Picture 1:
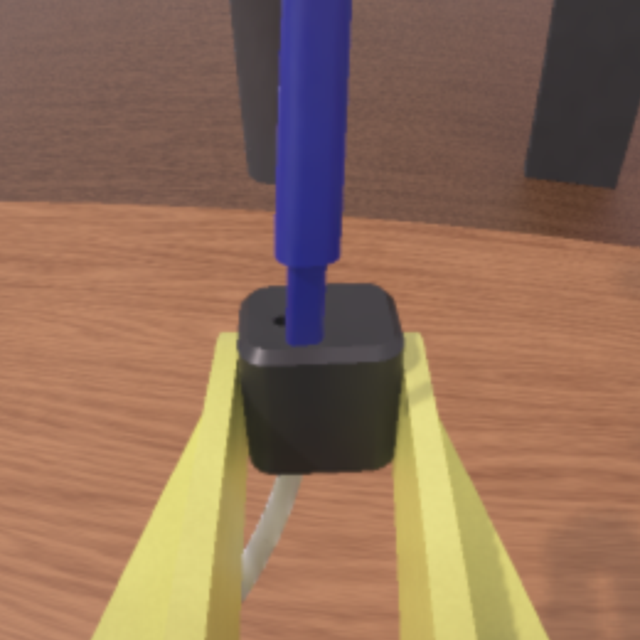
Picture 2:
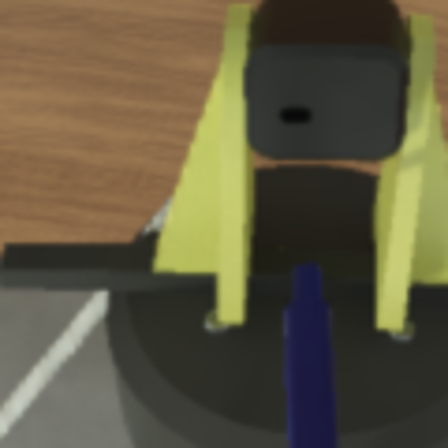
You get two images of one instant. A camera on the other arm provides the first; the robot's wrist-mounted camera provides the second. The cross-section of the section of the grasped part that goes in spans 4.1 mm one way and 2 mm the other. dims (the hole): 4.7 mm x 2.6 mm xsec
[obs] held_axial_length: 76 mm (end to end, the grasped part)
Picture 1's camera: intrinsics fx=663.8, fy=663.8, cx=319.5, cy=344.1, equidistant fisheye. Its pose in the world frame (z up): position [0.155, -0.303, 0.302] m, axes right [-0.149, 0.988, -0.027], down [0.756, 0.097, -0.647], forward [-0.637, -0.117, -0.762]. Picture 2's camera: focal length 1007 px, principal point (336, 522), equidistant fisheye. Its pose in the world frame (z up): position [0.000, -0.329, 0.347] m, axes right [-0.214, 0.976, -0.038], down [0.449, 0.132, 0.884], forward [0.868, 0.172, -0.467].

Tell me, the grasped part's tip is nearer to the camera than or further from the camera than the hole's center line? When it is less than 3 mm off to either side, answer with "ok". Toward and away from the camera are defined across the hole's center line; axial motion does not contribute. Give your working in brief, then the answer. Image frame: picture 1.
Picture 1: tip at (304, 340), hole at (289, 319)
Picture 2: tip at (306, 269), hole at (296, 116)
Let g be the gap along the axis, d the offset away from picture 1's camera, and s the offset to the right in picture 1
s ≈ 1.7 mm
In picture 1 it looks -2.3 mm out along the axis: 0.82 g + 0.57 d - 0.01 s = -2.3
In picture 2 it looks 22.3 mm out along the axis: 0.45 g - 0.89 d - 0.08 s = 22.3
Solving: g = 10.9 mm, d = -19.7 mm
Answer: nearer

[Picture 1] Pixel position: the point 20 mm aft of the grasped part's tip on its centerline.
(310, 166)

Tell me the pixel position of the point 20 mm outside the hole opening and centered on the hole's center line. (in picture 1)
(284, 189)

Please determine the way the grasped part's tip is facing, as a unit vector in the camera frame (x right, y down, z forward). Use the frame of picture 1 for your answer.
[-0.04, 0.80, 0.60]

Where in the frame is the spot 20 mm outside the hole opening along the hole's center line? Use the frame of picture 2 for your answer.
(290, 185)

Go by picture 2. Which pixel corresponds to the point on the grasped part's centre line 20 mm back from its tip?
(309, 357)

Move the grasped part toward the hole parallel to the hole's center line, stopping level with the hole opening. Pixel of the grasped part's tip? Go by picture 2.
(308, 228)

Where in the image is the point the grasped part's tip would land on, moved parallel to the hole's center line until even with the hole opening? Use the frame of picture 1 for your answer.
(306, 414)
